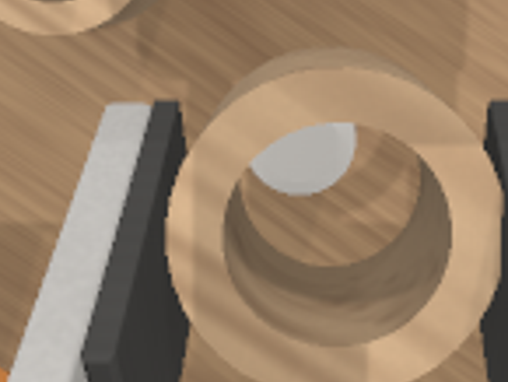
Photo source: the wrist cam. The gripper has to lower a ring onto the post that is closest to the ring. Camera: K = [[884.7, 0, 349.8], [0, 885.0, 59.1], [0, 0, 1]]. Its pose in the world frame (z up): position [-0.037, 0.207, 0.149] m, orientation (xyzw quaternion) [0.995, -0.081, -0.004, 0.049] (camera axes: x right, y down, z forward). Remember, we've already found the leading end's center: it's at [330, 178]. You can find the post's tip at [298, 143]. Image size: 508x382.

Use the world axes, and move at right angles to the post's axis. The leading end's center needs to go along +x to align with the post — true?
No
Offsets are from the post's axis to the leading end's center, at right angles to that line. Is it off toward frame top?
No
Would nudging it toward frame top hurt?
No
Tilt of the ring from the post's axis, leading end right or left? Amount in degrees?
3° left
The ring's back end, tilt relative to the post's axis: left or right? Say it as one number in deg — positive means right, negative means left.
3
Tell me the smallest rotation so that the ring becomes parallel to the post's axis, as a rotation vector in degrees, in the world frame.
[-1, -3, 0]
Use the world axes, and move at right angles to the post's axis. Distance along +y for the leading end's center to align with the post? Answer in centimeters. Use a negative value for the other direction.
0.34
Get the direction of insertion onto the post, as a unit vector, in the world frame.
[0.00, 0.00, -1.00]
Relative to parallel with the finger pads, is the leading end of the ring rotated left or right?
Left
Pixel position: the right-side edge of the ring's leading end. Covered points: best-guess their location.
[462, 177]
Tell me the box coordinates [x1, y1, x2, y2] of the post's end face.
[258, 104, 338, 182]
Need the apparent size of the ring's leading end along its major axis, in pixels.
266
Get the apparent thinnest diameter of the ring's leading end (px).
259
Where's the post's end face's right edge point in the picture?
[338, 143]
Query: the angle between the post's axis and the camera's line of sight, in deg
12
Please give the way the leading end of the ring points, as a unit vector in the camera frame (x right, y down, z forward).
[-0.05, -0.10, 0.99]
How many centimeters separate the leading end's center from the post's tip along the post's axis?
Can't tell exactly from nearly end-on: probably 0.00 to 1.10 cm. A look from the side would help.
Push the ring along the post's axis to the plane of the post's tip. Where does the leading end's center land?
[331, 167]
